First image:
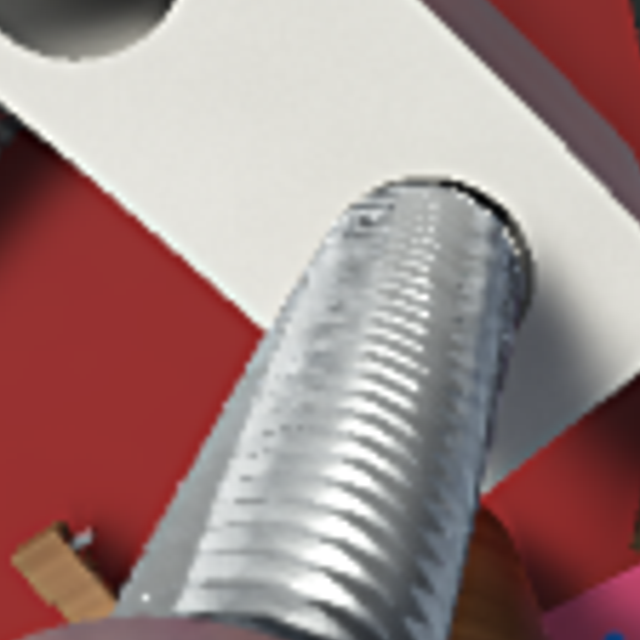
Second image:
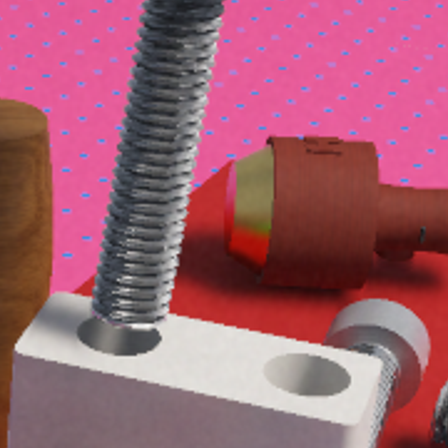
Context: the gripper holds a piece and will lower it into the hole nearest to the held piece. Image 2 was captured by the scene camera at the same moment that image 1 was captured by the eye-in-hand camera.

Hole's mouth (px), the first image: [428, 276]
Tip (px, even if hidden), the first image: [421, 274]
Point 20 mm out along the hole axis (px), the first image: [424, 340]
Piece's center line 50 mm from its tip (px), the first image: [331, 508]
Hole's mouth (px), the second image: [118, 335]
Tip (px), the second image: [128, 314]
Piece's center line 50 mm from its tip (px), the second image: [161, 125]
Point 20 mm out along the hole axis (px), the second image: [126, 264]
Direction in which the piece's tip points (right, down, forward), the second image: [-0.10, 0.88, 0.46]
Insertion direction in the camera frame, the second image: [-0.02, 0.85, 0.52]
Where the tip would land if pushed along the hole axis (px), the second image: [125, 339]
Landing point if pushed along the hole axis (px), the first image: [422, 254]

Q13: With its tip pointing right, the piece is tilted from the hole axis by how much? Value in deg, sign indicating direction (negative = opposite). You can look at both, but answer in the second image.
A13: -4

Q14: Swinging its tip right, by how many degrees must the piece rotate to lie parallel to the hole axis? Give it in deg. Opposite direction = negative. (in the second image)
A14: +4

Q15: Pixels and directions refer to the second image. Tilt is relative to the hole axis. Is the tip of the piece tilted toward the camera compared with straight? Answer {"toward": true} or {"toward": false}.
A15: {"toward": true}

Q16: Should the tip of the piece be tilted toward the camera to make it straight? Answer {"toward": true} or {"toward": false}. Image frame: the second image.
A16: {"toward": false}

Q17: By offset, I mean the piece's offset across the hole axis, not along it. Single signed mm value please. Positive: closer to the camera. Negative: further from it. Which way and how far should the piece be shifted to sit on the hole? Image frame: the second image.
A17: -1.7

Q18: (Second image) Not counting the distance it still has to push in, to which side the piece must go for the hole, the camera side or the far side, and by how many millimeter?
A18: To the far side, 1.7 mm.

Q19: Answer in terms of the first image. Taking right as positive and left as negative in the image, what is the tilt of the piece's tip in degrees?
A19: 6°

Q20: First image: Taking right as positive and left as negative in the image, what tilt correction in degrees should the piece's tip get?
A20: -6°

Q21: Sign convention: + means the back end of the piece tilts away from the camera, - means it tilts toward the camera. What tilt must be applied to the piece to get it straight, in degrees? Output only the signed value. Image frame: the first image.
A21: -3

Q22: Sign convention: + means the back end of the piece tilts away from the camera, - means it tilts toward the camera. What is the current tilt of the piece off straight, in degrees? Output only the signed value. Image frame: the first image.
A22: +3

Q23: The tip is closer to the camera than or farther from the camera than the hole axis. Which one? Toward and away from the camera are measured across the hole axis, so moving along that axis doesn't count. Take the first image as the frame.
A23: Closer

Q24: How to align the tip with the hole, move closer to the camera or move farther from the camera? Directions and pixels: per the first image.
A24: Farther
